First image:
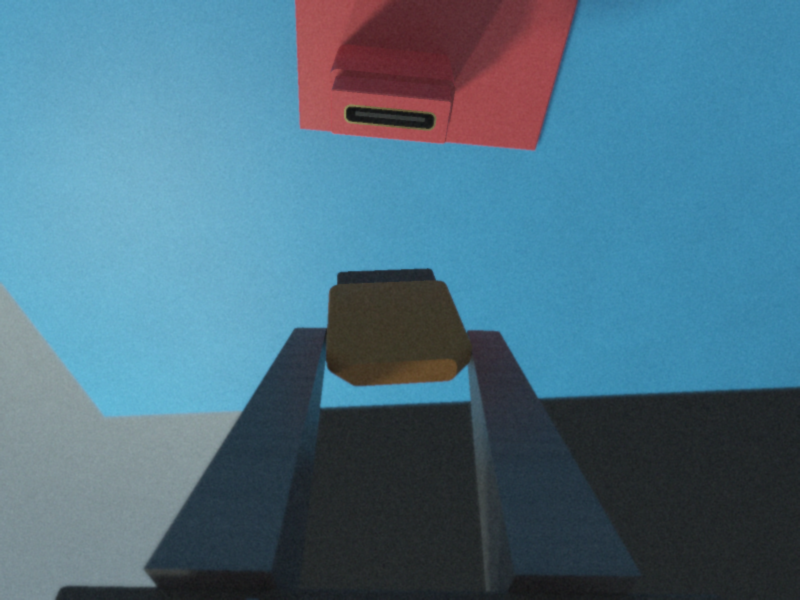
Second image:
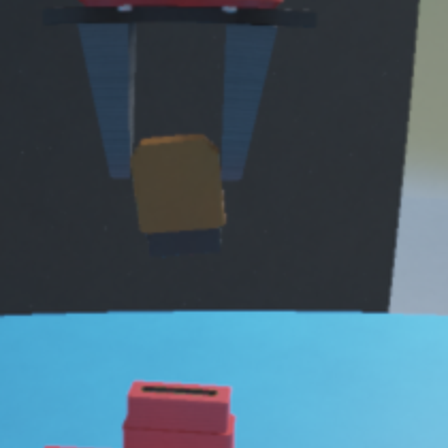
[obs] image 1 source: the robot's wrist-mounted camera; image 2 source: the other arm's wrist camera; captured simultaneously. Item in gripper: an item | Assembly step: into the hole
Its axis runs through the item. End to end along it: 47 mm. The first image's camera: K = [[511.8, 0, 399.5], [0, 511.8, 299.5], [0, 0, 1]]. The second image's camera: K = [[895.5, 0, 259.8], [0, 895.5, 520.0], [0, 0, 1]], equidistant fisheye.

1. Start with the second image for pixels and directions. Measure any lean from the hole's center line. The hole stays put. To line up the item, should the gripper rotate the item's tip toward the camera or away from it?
Rotate the tip 14° toward the camera.

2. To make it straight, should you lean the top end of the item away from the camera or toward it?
away

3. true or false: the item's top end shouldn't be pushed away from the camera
false

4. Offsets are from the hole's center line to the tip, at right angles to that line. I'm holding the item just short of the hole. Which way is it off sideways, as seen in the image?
Right.

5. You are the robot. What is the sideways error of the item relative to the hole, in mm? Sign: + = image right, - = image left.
+1.9 mm

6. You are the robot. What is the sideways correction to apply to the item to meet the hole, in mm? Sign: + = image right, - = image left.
-1.9 mm

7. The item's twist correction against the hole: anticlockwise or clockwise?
The twist correction is clockwise.

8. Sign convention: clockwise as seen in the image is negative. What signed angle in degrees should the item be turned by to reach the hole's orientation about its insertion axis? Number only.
-4

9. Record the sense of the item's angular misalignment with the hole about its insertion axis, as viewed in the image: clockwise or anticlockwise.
anticlockwise

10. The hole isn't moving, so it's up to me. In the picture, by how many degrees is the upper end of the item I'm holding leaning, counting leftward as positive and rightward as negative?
7°

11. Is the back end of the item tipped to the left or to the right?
left

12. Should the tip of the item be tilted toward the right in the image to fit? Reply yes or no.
no

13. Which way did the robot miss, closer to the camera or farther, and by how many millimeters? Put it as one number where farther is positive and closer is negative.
+27.9 mm
